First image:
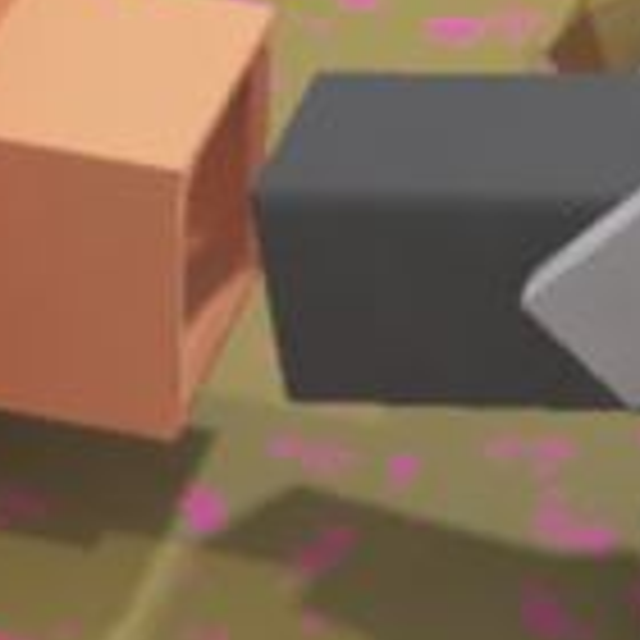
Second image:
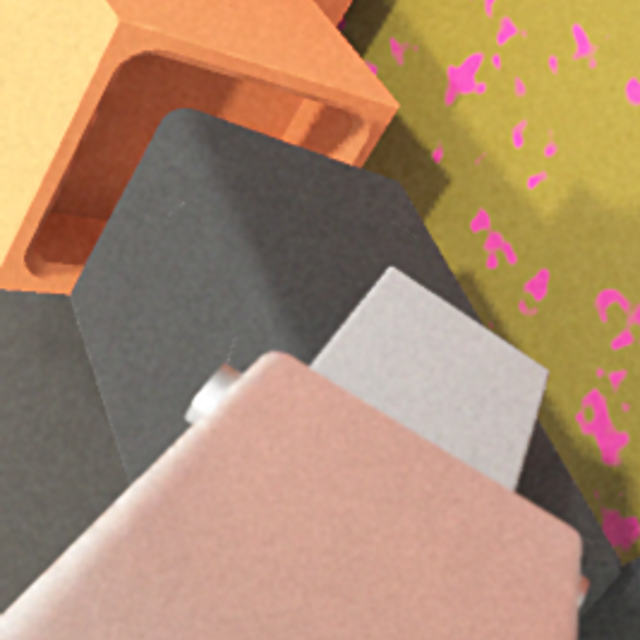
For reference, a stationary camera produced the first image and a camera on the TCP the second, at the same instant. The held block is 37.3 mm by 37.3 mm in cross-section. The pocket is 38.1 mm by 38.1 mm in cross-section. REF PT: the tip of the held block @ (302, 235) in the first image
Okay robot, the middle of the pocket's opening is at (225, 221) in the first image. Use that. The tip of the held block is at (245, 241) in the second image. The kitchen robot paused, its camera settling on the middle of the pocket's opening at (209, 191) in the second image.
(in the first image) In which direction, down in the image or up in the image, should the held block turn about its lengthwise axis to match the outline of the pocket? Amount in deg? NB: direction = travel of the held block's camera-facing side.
0 degrees

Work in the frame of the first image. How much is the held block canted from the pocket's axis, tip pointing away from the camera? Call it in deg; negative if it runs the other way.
7

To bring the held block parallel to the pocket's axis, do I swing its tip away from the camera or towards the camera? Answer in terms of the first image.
Towards

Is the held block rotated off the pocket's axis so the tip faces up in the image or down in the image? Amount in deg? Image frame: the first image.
Down, 9 degrees

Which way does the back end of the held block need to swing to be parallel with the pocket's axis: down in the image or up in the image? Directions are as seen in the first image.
Down

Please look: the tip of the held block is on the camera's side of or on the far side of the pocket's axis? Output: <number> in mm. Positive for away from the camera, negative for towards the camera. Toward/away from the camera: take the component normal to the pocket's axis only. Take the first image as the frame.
0.0

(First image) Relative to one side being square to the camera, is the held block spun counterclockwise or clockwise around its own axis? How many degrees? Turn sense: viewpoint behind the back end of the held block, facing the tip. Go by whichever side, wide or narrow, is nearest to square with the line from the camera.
Counterclockwise, 32 degrees
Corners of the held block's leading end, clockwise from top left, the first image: (317, 68), (352, 273), (286, 406), (247, 195)
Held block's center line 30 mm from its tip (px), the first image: (498, 239)
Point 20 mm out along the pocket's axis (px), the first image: (356, 245)
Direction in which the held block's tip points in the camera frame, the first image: [-0.97, -0.01, 0.23]
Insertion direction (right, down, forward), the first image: [-0.98, -0.17, 0.13]
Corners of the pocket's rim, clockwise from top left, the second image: (138, 55), (366, 122), (262, 292), (31, 269)
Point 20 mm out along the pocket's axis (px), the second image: (271, 277)
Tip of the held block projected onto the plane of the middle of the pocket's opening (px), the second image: (209, 191)
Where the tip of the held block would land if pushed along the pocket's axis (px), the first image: (225, 221)
